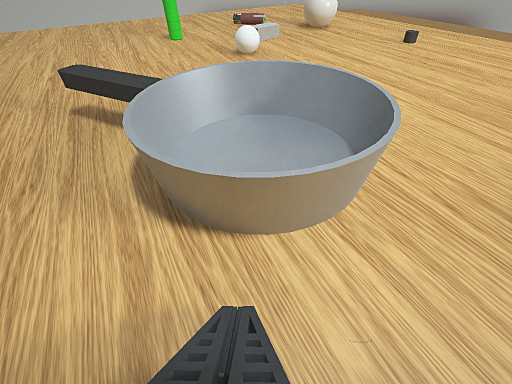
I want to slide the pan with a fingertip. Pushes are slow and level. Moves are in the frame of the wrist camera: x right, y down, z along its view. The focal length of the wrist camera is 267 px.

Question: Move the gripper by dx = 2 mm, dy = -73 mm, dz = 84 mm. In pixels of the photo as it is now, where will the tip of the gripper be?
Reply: [249, 154]

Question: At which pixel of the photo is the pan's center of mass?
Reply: [251, 138]

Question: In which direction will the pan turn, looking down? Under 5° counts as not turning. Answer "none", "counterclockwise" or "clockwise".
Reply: none
